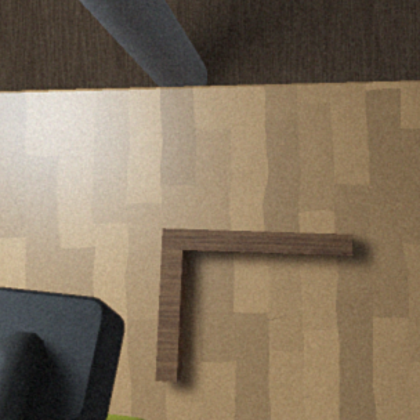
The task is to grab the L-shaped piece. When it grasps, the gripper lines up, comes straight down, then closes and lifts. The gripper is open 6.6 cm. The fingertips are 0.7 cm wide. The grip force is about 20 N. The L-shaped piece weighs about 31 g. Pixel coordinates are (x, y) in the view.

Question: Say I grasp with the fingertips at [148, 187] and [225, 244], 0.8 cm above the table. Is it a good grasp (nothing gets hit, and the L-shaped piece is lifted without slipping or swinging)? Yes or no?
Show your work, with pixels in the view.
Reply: Way in: a finger hits the L-shaped piece at [228, 239].
Answer: No
